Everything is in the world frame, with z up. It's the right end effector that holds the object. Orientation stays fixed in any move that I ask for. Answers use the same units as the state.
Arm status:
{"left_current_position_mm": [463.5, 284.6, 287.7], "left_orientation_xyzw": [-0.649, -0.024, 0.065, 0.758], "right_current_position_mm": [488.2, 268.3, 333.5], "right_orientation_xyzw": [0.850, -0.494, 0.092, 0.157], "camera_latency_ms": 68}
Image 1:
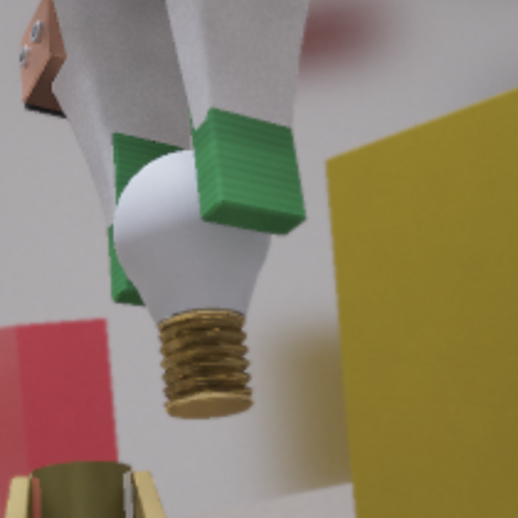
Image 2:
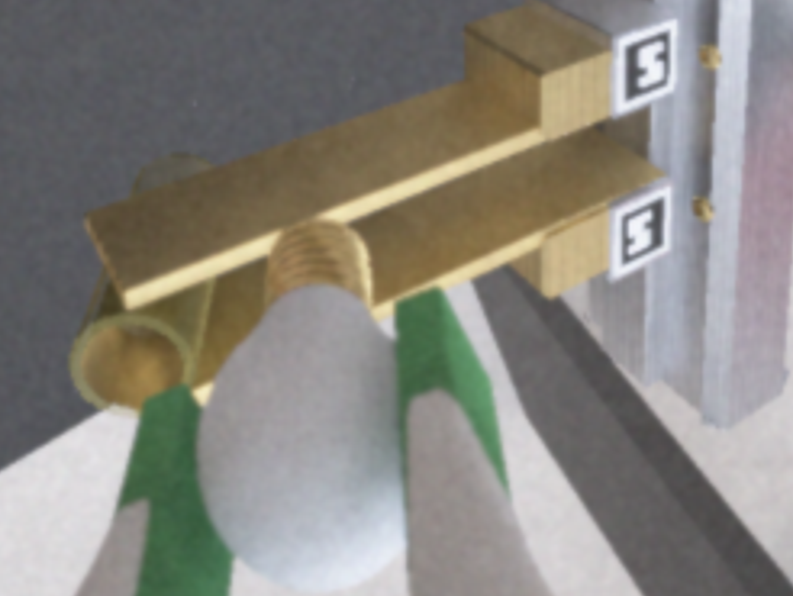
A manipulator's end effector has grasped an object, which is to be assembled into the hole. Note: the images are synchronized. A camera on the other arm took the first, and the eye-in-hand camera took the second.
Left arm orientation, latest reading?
[-0.649, -0.024, 0.065, 0.758]
